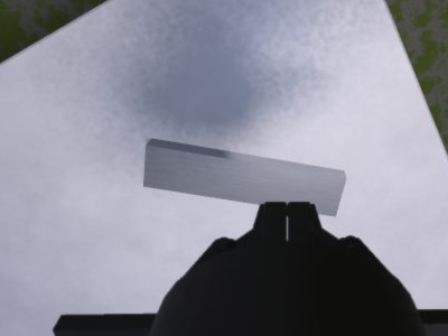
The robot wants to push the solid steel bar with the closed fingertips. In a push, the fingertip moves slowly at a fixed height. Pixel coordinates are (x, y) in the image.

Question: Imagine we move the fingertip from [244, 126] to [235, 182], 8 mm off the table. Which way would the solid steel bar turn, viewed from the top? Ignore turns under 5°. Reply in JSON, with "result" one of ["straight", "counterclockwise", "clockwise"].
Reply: {"result": "counterclockwise"}
